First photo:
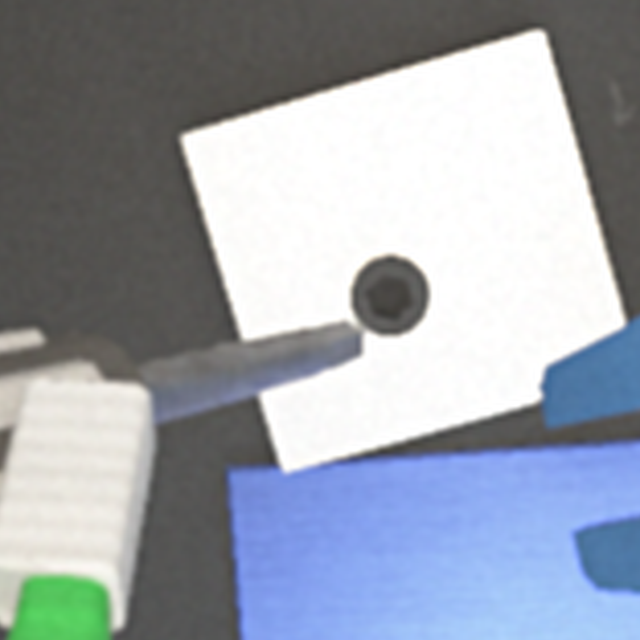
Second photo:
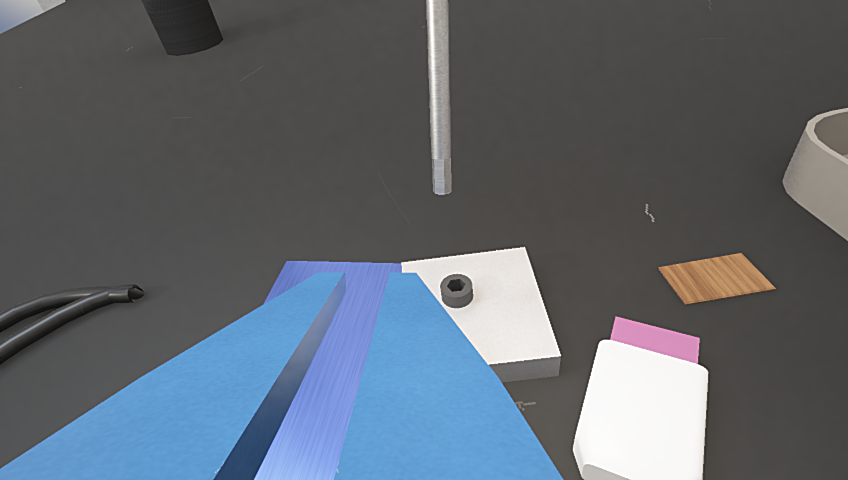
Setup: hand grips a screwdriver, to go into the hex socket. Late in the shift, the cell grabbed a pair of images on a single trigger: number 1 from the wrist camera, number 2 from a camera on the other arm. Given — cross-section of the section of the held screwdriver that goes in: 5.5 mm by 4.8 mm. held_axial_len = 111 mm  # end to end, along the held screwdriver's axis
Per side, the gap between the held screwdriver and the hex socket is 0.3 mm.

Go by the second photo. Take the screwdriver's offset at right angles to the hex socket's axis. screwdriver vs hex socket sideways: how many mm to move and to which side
1.1 mm, right
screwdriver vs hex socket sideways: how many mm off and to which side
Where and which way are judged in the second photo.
1.1 mm, left
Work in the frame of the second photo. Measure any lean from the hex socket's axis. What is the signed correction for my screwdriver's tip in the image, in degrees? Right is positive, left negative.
5°
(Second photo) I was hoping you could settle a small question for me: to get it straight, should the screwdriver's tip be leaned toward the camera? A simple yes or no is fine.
No
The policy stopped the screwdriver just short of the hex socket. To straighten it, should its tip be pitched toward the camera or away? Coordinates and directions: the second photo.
Its tip should be pitched away from the camera.
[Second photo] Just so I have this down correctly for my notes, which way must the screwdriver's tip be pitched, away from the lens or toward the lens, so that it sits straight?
Away
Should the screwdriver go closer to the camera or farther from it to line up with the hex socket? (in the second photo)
Closer
